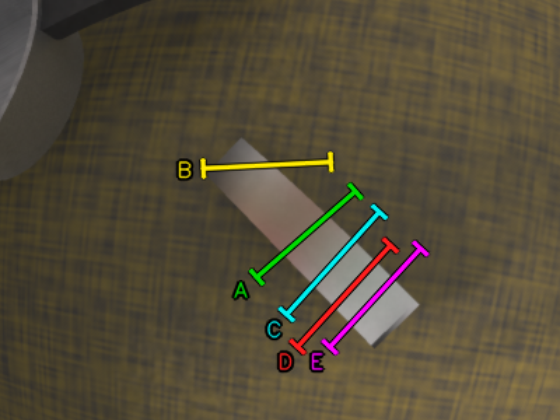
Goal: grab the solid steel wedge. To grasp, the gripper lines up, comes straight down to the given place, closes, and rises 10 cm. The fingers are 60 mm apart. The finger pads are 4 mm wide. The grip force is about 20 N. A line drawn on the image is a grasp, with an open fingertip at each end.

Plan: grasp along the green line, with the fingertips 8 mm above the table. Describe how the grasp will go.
It's held firmly, and lifts cleanly.
